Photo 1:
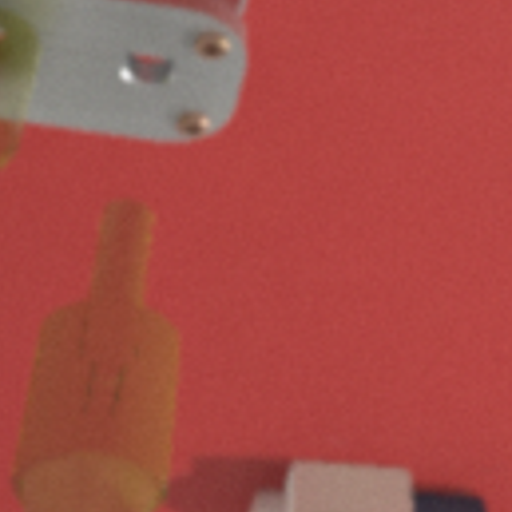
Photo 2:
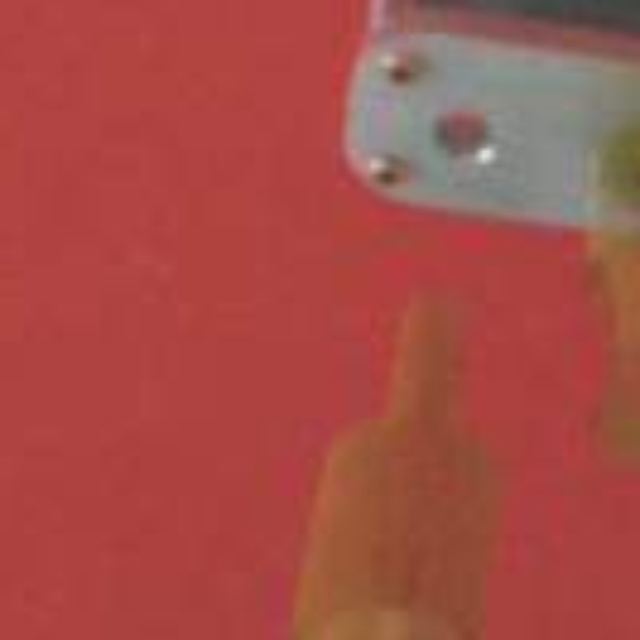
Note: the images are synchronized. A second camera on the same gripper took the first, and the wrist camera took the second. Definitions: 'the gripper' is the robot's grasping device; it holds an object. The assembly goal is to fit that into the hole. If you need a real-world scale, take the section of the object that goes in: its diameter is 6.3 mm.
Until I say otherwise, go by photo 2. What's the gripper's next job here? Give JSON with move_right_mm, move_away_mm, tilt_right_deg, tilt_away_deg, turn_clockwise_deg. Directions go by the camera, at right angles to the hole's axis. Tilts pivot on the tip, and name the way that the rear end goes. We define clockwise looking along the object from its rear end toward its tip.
{"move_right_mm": 0.0, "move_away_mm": 0.0, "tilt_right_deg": 0, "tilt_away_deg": 0, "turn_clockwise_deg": 0}
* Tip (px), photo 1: (127, 213)
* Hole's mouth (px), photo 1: (148, 67)
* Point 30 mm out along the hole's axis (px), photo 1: (123, 247)
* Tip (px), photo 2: (437, 314)
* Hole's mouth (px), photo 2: (464, 137)
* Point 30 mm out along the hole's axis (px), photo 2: (431, 355)
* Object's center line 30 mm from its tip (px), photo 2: (393, 605)
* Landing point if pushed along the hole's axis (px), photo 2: (464, 137)
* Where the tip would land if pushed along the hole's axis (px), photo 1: (148, 67)
